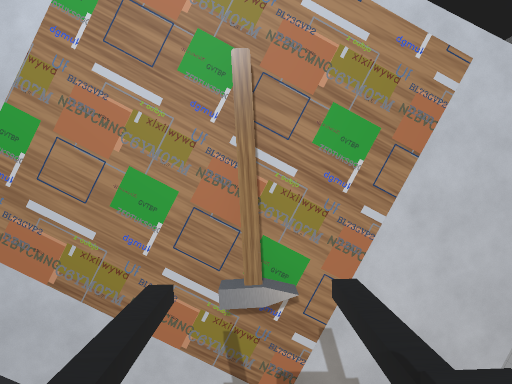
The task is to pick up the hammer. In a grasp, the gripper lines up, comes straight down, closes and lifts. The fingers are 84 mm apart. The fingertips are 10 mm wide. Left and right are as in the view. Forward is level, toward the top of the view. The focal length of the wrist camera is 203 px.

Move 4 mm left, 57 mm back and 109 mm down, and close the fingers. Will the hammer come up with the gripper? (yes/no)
no

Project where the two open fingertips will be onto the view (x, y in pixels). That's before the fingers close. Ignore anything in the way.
(210, 289) and (288, 287)

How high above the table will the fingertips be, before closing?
4 mm

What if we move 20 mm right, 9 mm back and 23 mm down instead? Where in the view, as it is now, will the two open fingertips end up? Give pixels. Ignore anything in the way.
(220, 286) and (347, 282)

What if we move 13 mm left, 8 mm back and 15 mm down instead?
(162, 292) and (299, 287)

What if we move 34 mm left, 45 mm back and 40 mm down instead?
(150, 323) and (263, 319)

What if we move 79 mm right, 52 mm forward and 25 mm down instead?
(309, 192) and (437, 189)

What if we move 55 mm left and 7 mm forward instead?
(70, 278) and (228, 274)

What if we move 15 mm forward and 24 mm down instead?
(188, 249) and (317, 245)

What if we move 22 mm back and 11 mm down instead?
(182, 317) and (322, 312)
